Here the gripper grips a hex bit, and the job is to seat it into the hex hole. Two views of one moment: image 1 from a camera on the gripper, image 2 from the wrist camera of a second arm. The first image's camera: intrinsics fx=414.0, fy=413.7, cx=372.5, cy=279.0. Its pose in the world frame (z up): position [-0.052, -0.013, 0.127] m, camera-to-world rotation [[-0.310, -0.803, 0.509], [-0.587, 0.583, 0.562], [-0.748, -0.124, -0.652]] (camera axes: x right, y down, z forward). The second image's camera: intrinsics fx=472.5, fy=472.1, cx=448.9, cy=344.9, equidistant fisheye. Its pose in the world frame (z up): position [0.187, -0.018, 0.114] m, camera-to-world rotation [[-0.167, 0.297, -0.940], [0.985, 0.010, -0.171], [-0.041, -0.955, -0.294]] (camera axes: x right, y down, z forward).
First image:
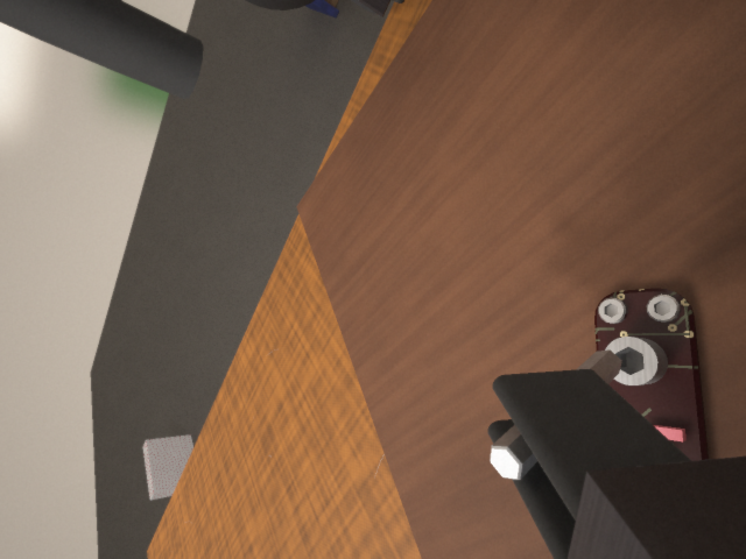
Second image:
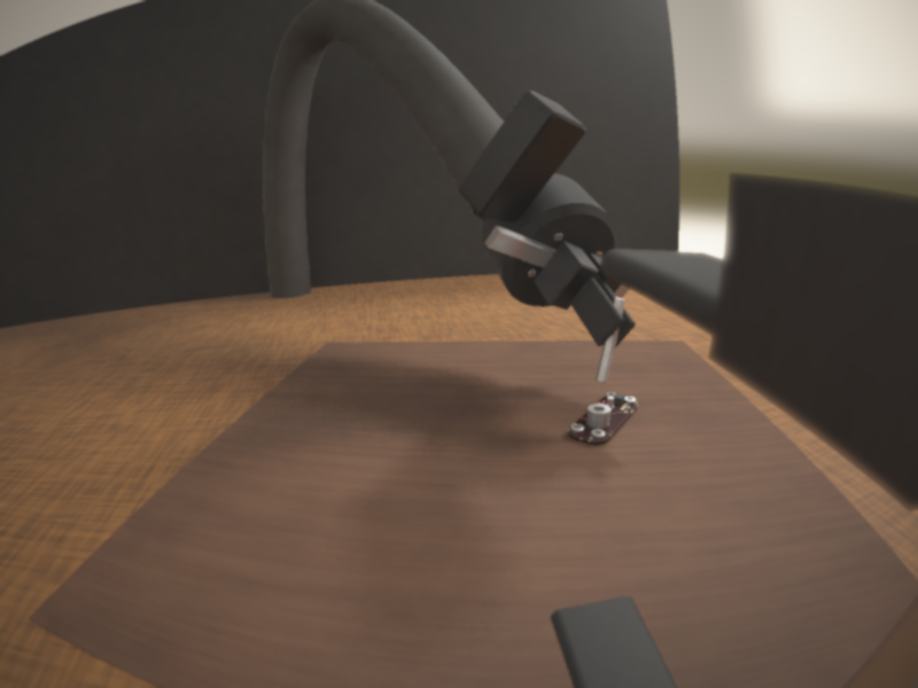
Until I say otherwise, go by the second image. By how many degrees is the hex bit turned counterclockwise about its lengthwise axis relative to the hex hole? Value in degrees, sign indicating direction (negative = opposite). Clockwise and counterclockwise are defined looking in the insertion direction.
-21

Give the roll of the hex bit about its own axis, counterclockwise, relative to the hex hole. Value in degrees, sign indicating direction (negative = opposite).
-21

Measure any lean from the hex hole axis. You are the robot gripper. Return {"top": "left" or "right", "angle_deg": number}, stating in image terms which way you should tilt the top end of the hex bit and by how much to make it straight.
{"top": "left", "angle_deg": 10}

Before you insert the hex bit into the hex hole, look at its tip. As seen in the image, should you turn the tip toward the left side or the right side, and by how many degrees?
The right side, 10 degrees

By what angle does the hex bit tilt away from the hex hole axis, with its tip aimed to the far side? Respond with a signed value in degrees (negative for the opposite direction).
-19

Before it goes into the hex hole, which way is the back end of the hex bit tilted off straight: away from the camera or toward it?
The back end is tilted 19° away from the camera.
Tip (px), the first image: (608, 361)
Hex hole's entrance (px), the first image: (629, 360)
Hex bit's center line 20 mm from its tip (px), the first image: (568, 400)
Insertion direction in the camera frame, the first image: [0.75, 0.12, 0.65]
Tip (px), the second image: (600, 382)
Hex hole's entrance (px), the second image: (599, 408)
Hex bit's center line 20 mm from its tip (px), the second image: (609, 343)
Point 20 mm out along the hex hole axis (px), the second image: (602, 372)
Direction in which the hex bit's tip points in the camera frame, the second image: [-0.22, 0.97, 0.04]
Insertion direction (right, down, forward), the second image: [0.04, 0.95, 0.29]
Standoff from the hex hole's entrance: 14.7 mm
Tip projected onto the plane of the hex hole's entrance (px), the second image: (598, 408)
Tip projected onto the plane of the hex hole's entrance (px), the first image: (630, 361)
